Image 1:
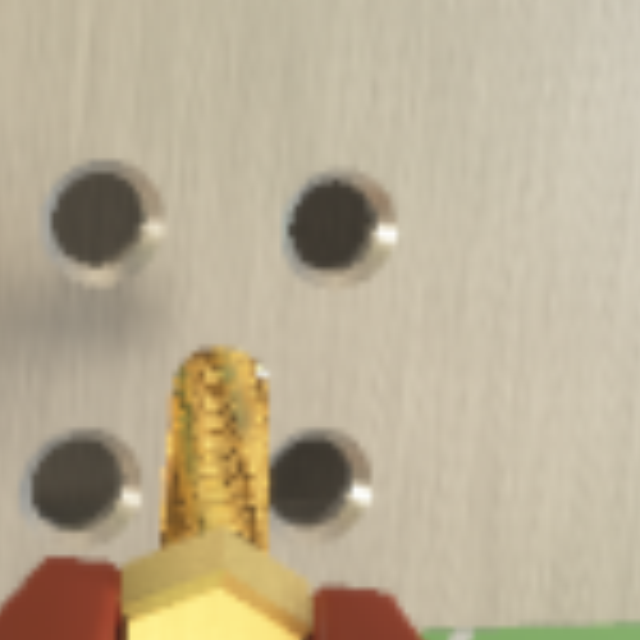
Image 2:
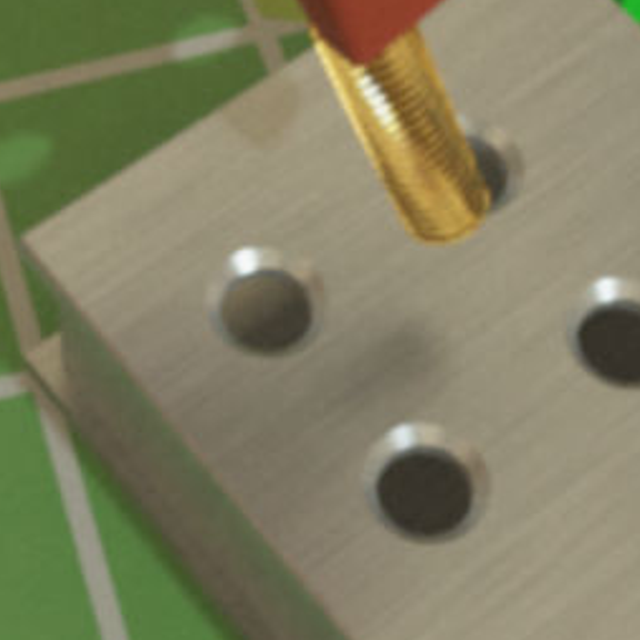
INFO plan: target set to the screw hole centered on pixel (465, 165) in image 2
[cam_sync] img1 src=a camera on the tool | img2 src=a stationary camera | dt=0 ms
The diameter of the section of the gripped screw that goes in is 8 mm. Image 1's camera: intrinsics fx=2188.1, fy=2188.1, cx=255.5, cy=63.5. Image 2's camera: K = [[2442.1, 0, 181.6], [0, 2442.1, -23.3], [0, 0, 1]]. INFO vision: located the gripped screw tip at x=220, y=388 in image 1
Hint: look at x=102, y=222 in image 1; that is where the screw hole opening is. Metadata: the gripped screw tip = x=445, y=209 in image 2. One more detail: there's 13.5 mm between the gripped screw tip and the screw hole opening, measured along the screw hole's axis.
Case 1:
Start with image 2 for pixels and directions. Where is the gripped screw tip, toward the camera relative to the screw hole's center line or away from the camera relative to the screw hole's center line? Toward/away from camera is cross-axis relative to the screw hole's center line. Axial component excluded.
toward

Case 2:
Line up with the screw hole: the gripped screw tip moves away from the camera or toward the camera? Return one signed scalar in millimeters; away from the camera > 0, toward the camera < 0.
13.1

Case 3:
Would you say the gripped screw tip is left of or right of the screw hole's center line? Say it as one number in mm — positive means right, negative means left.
-0.8

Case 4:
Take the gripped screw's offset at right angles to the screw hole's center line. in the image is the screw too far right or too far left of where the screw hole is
too far left
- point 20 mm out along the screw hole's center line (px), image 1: x=166, y=272
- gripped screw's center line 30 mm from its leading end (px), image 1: x=212, y=586
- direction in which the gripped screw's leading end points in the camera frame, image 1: [0.00, -0.31, 0.95]
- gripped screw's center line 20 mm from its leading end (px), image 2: x=383, y=69
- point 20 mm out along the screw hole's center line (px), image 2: x=492, y=46
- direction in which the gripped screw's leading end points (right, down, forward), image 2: [0.32, 0.62, 0.71]
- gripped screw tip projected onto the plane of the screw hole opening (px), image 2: x=428, y=284
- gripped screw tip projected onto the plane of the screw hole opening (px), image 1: x=174, y=347

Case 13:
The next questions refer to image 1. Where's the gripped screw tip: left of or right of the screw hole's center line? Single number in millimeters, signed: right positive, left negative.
6.3

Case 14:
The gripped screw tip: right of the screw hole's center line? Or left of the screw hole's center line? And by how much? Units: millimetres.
right, 6.3 mm
